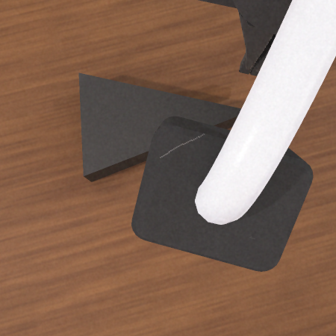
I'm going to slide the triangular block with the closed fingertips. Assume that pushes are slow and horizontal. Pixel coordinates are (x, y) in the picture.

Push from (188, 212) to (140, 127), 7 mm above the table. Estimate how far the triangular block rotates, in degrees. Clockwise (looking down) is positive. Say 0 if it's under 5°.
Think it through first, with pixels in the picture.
In the picture, it goes mostly up.
The center of mass is at (139, 125).
The push's line passes through the center of mass.
Pushing up, through the center of mass, slides it with almost no turn.
Answer: 0
